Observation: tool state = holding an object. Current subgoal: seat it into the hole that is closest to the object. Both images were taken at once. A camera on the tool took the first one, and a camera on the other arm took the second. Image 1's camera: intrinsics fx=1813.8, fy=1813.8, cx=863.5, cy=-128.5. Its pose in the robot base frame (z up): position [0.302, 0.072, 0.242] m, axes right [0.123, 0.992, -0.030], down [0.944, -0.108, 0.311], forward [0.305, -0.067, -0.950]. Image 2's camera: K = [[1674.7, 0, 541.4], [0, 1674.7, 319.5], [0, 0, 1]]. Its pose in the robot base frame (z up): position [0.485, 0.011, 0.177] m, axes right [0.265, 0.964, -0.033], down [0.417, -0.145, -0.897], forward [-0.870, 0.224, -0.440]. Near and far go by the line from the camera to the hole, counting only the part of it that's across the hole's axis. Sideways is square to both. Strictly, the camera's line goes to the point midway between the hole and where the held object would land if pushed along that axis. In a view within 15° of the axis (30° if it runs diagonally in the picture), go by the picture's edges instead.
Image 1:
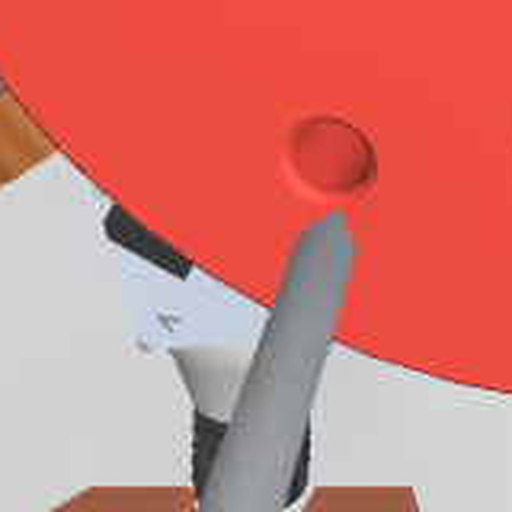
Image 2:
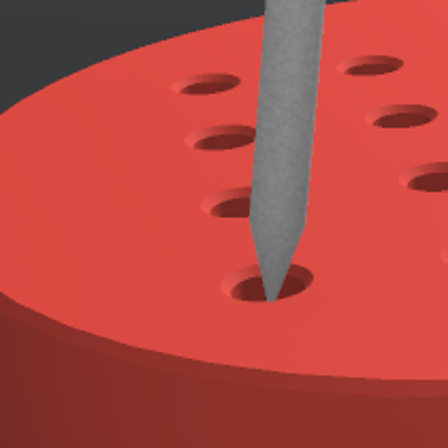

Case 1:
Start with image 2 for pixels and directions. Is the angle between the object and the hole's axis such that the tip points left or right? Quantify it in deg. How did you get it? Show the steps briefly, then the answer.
Tip at (271, 300)
20 mm back along its center line: (291, 50)
If it were straight, that would be at (242, 55)
The difference has a component of 49.3 px right
At about 13.61 px/mm, that's 49.3 / 13.61 = 3.6 mm
Its tail end leans asin(3.6 / 20) = 10° that way, so its tip points left
Answer: left, 10 degrees
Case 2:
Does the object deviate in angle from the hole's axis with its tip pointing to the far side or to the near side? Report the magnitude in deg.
near side, 4 degrees
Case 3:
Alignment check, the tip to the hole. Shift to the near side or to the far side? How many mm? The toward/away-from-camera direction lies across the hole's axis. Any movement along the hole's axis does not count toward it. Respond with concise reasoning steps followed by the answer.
Image 2: tip at (271, 300), hole at (267, 281)
Image 1: tip at (336, 214), hole at (327, 162)
Let g be the gap along the axis, d the offset away from image 2's camera, and s the offset to the right in image 2
s ≈ 0.1 mm
In image 2 it looks -1.5 mm out along the axis: 0.91 g + 0.41 d = -1.5
In image 1 it looks 2.9 mm out along the axis: 0.54 g - 0.67 d - 0.52 s = 2.9
Solving: g = 0.2 mm, d = -4.2 mm
Answer: far side, 4.2 mm
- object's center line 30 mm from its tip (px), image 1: (270, 418)
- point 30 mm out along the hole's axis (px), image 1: (170, 395)
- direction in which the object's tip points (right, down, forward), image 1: [-0.15, -0.23, 0.96]
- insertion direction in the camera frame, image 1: [0.03, -0.31, 0.95]
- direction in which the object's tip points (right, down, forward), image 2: [-0.13, 0.93, 0.34]
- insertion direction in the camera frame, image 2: [0.03, 0.90, 0.44]
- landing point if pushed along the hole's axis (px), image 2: (271, 303)
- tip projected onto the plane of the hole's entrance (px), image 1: (337, 212)
